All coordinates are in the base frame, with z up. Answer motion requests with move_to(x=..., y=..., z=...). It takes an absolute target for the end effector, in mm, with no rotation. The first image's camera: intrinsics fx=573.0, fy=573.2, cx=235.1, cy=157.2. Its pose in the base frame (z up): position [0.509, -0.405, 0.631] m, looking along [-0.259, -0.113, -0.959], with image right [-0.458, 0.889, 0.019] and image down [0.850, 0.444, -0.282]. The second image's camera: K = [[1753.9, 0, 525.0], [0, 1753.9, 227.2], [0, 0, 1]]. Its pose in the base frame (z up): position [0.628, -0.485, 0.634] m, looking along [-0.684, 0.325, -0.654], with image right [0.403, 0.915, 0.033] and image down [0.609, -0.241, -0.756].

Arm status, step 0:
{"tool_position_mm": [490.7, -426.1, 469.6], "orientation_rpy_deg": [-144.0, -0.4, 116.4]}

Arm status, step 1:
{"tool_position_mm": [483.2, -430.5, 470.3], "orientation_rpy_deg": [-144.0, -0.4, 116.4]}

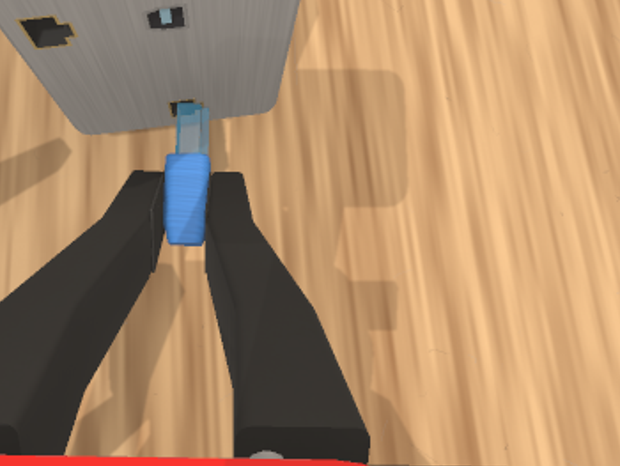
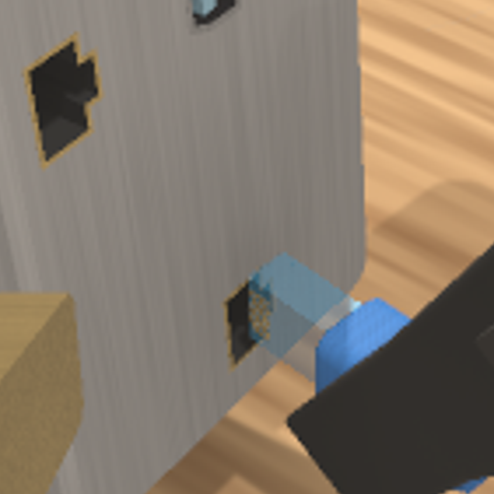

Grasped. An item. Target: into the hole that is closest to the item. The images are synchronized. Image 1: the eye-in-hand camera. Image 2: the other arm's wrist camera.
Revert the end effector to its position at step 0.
move_to(x=490.7, y=-426.1, z=469.6)
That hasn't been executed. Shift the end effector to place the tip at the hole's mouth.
move_to(x=482.8, y=-433.6, z=466.4)
